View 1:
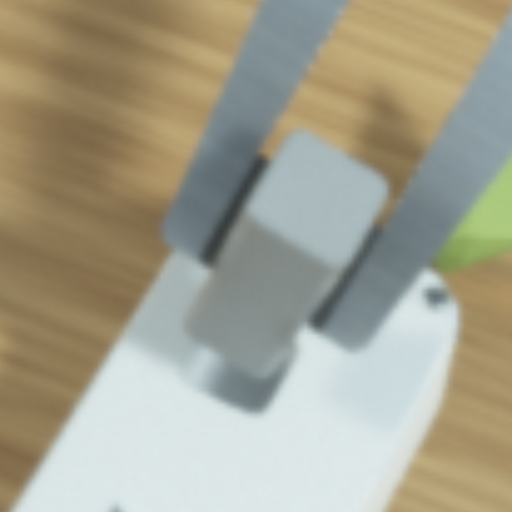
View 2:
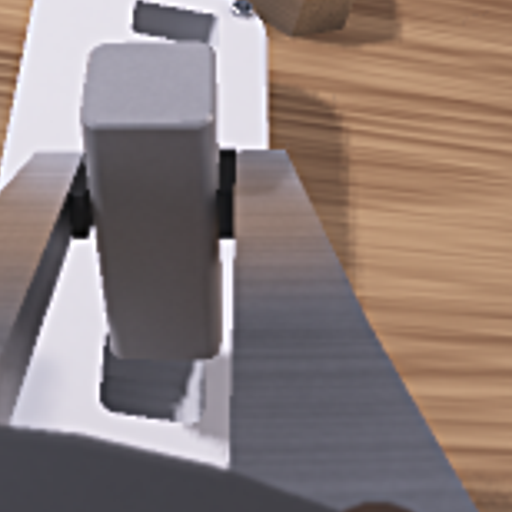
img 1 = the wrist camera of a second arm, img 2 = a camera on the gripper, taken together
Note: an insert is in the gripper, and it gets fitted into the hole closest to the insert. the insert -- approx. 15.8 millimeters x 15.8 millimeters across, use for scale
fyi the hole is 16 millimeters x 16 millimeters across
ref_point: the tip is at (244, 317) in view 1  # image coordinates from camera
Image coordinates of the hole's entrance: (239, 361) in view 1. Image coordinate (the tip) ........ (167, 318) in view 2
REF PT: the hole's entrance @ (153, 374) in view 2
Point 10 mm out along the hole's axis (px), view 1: (240, 329)
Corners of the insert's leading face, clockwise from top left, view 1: (225, 255), (307, 305), (264, 380), (180, 330)
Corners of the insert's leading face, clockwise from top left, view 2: (120, 279), (219, 279), (218, 359), (113, 358)
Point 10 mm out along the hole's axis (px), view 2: (166, 338)
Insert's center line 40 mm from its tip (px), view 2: (151, 111)
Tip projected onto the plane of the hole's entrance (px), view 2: (148, 371)
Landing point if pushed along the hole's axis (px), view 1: (242, 365)
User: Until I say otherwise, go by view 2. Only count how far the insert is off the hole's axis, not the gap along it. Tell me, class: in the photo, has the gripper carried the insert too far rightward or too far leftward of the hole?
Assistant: It has carried it too far leftward.
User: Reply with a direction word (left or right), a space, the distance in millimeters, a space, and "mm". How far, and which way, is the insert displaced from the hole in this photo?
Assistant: left 1 mm
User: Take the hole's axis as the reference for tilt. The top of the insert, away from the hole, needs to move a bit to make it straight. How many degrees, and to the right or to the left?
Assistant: 15° to the right
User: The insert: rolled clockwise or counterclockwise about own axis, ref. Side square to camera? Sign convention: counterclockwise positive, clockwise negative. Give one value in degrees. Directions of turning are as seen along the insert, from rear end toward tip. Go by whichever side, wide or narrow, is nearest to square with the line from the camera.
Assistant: -6
